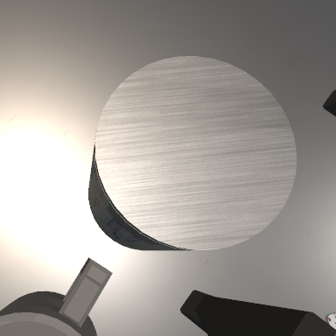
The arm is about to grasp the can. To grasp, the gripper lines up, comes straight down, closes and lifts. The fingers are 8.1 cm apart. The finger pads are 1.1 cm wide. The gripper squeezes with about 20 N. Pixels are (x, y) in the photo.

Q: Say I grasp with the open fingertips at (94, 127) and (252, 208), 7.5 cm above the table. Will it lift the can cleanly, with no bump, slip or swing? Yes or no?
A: Yes
